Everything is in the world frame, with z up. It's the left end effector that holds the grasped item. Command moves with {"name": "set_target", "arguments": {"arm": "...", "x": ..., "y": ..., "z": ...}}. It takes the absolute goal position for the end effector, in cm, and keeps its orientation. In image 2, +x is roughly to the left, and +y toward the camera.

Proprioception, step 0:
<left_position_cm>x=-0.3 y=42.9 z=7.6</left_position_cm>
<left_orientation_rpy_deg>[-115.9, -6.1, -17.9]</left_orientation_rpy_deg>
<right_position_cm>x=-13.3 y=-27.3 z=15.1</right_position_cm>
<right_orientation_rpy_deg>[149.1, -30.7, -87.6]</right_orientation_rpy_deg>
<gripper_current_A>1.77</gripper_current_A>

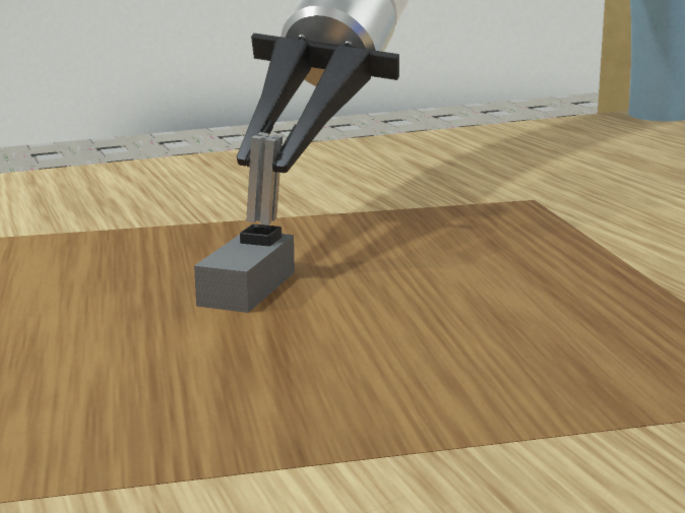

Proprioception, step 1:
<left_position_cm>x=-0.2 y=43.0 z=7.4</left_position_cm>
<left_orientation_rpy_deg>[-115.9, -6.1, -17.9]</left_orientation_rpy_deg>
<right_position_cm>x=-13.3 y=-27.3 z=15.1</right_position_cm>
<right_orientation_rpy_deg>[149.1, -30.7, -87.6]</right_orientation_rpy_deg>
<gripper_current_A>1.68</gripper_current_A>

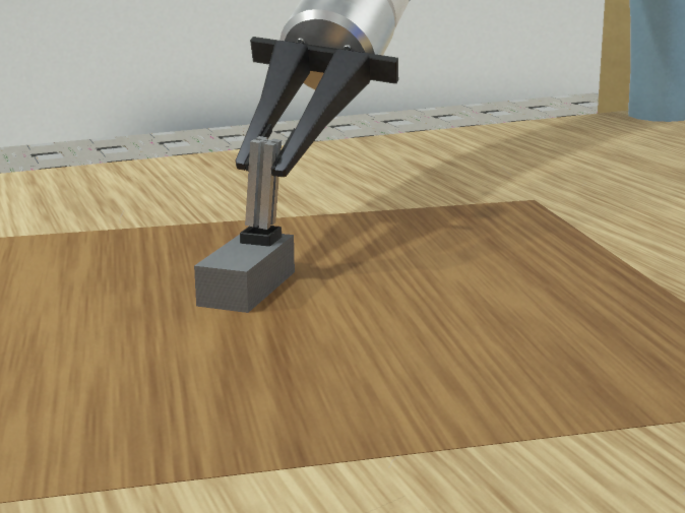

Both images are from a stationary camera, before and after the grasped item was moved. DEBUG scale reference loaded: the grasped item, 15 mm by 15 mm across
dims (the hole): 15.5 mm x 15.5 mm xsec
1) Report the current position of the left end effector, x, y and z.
x=-0.2 y=43.0 z=7.4
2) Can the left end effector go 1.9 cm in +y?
{"name": "set_target", "arguments": {"arm": "left", "x": -0.2, "y": 44.9, "z": 7.4}}
